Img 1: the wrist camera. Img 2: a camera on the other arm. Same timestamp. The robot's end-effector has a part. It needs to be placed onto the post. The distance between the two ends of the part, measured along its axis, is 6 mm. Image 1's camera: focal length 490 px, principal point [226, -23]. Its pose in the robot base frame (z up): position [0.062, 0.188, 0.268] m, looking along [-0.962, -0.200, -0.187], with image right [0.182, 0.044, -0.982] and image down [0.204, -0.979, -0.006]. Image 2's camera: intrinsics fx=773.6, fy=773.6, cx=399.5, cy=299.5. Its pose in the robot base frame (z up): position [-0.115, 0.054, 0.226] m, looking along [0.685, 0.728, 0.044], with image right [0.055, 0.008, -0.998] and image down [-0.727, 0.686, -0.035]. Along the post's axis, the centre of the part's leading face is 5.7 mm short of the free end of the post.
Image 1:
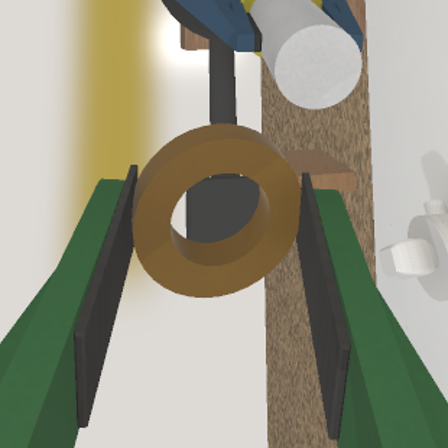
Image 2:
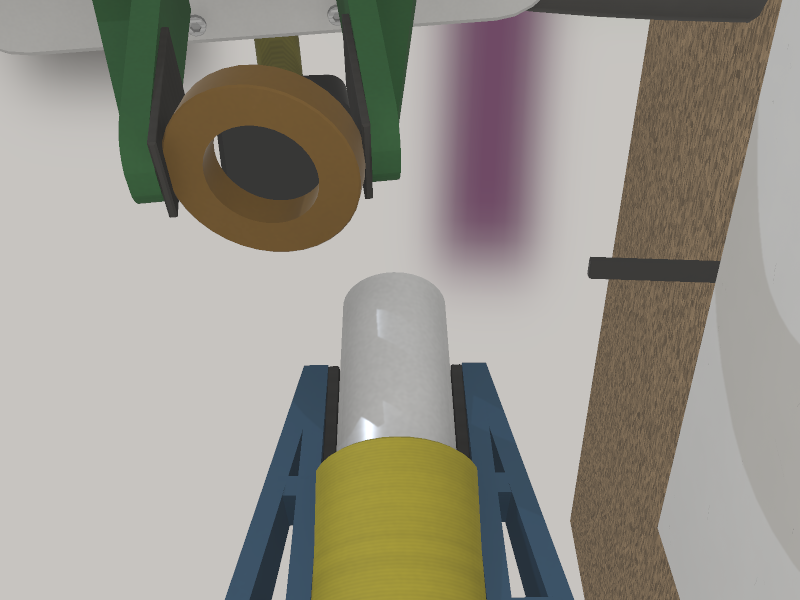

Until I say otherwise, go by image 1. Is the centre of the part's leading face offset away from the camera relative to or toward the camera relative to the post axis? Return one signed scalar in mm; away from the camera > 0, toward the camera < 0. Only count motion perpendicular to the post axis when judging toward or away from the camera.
14.9
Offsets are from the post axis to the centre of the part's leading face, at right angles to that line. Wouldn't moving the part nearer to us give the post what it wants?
Yes
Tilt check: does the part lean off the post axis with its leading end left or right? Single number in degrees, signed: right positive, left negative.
-7
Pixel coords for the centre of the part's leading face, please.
[214, 199]
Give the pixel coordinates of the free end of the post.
[318, 67]
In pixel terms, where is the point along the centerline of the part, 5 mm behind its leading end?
[219, 216]
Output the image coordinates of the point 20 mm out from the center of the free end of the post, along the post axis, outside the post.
[356, 116]
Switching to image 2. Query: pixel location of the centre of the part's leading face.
[261, 176]
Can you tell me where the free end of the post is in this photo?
[394, 308]
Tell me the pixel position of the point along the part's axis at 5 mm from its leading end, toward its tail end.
[268, 158]
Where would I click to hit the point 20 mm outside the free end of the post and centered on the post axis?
[393, 231]
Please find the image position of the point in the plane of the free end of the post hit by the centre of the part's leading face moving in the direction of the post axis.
[256, 200]
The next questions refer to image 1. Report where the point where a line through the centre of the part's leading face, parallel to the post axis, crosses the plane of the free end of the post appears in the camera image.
[211, 181]
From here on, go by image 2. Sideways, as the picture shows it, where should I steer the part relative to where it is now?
Further right
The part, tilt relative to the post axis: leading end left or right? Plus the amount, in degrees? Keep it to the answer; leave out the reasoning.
Left, 7°
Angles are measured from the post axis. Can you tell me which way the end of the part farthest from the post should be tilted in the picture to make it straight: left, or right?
Left
